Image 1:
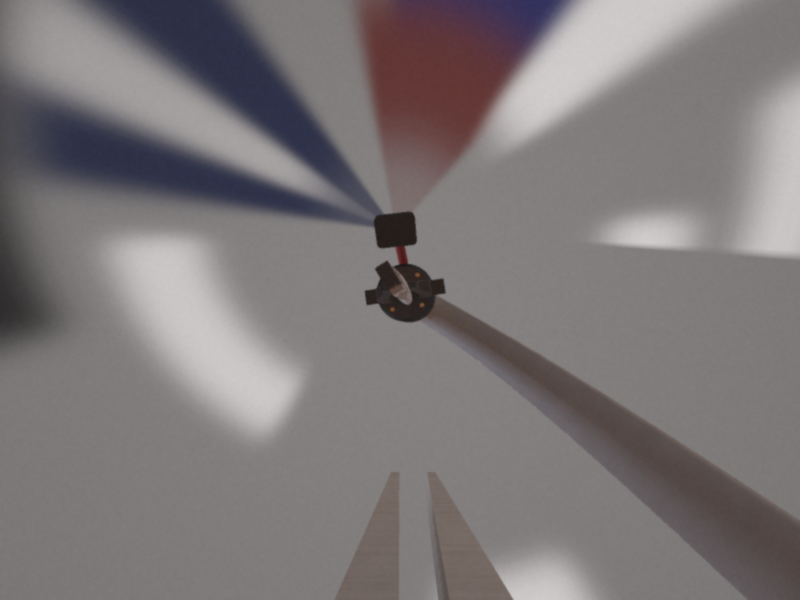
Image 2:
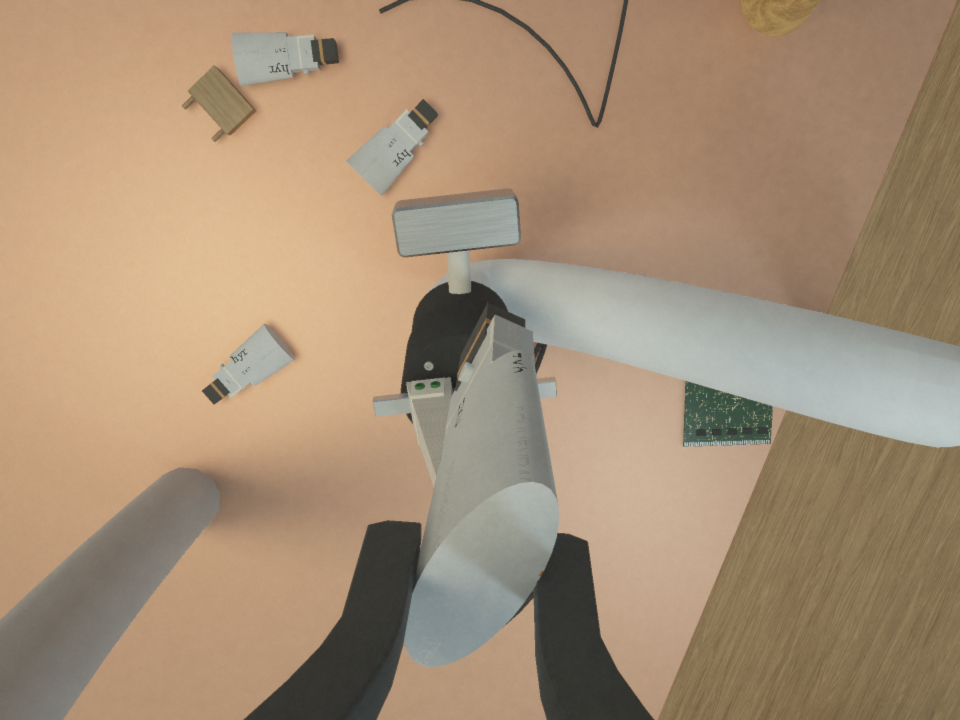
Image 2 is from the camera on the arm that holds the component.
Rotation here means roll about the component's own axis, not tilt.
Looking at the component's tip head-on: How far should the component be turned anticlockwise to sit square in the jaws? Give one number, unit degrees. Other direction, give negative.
-22
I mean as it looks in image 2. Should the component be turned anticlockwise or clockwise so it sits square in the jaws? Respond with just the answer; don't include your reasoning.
Anticlockwise
